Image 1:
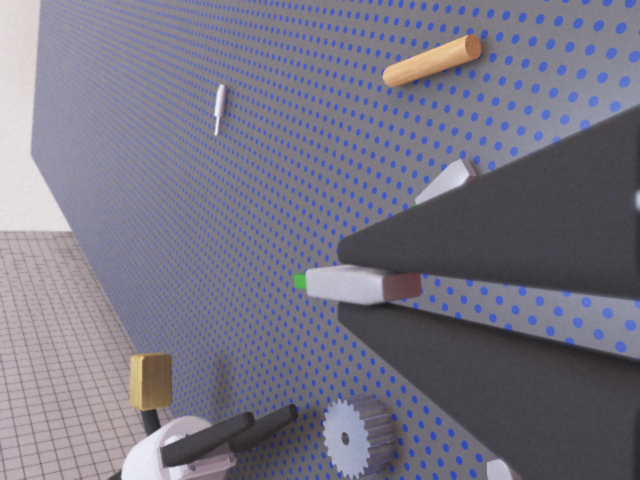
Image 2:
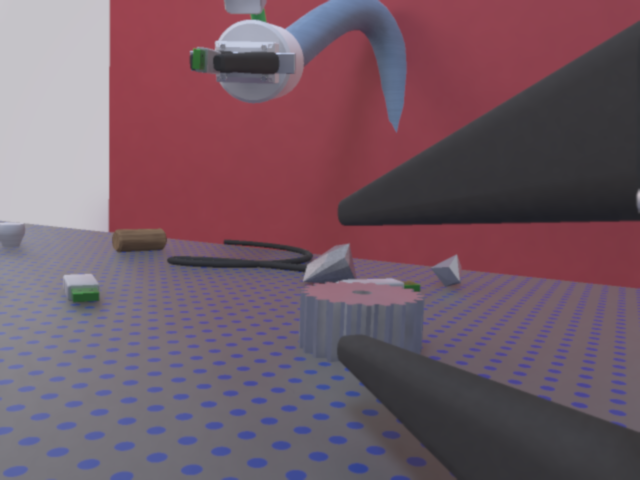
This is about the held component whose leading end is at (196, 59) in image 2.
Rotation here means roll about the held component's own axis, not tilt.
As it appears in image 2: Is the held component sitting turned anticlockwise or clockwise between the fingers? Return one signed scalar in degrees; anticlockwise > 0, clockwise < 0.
-4
